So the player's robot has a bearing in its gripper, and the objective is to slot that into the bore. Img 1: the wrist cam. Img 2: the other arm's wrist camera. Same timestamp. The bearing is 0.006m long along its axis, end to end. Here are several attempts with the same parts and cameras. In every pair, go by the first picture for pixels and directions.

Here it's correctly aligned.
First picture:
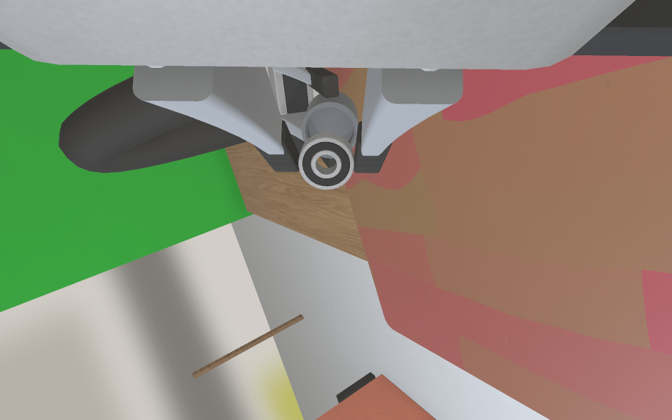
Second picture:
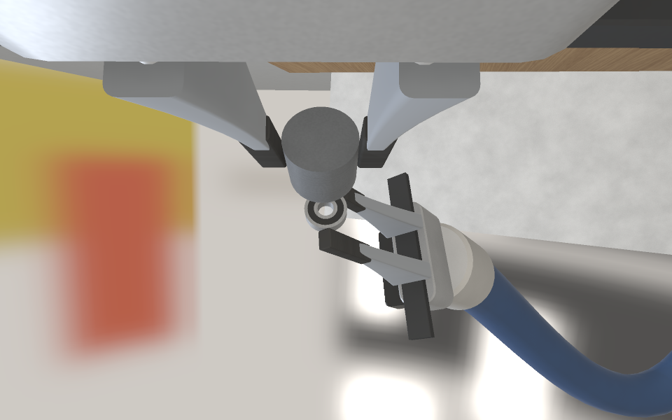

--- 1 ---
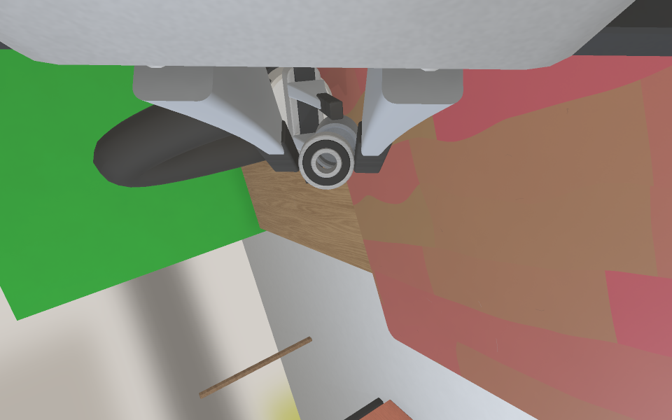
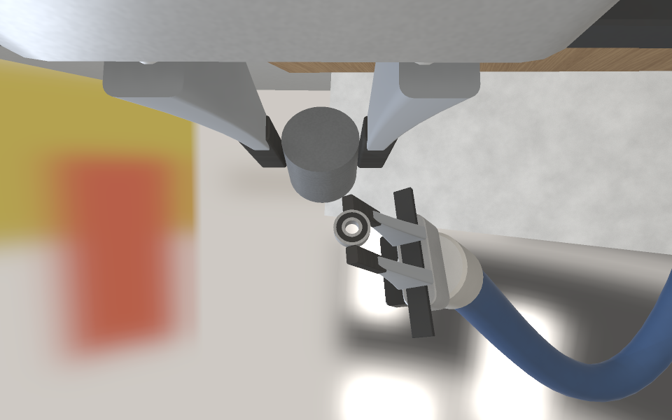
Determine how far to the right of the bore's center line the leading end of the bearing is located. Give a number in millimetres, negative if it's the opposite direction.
+0.7

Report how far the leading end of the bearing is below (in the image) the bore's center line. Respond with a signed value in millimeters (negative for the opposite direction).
-14.0

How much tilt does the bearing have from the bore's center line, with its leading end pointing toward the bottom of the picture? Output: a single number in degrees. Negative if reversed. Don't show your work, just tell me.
+2

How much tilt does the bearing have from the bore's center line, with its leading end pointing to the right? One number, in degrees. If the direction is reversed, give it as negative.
-3

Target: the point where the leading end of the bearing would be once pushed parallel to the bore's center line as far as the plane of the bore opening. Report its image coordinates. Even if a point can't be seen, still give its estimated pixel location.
(336, 122)

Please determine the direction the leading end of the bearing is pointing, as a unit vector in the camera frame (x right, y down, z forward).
[0.01, -0.41, 0.91]

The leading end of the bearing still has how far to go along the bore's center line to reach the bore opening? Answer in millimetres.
63.5 mm
